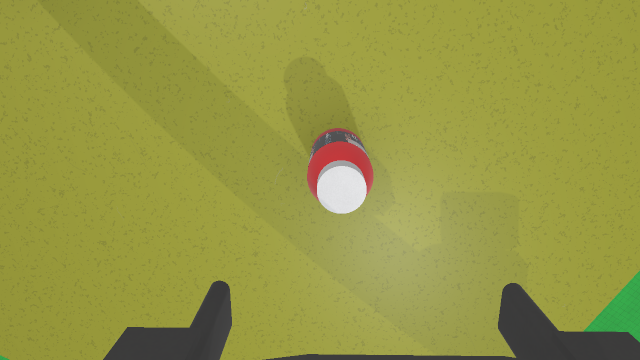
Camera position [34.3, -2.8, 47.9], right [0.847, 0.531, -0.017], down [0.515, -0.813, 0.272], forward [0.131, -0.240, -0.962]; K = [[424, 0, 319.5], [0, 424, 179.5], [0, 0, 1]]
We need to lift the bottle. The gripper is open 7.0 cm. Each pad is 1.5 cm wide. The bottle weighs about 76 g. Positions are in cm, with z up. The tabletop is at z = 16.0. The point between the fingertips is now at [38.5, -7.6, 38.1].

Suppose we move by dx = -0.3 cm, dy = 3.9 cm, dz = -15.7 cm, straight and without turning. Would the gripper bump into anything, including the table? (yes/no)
no

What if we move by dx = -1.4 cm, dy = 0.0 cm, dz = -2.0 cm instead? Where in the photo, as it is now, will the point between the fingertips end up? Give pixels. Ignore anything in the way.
[319, 246]

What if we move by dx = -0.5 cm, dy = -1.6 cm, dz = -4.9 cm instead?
[319, 259]
